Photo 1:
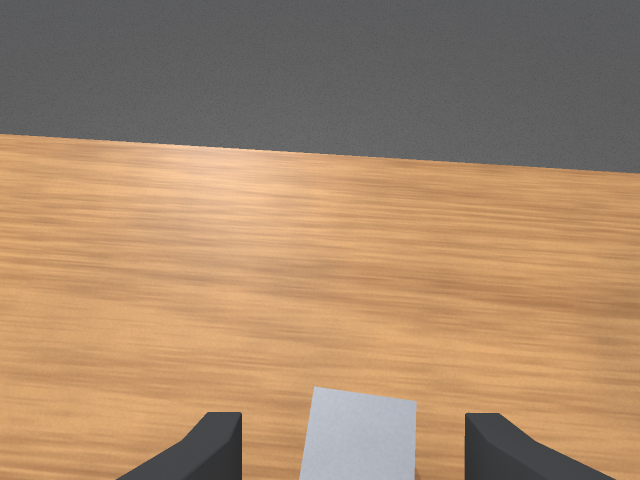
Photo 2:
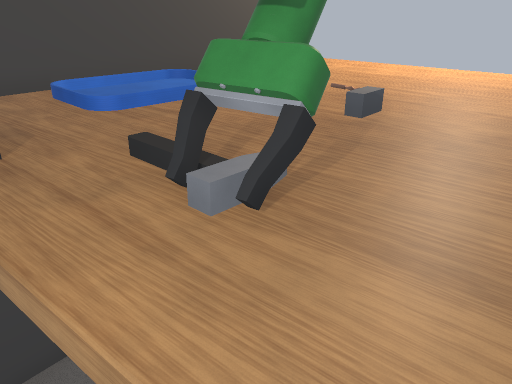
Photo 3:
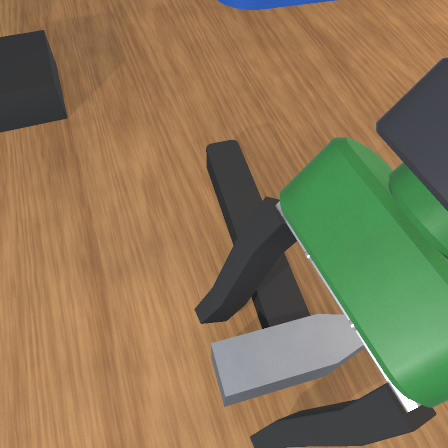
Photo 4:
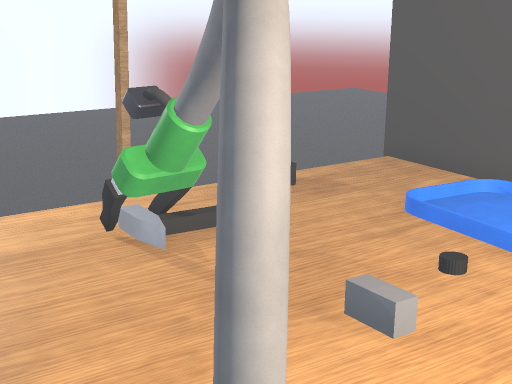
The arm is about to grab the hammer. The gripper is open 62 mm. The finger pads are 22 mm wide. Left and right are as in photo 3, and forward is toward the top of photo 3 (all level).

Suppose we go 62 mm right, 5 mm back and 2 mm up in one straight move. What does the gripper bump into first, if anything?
The hammer
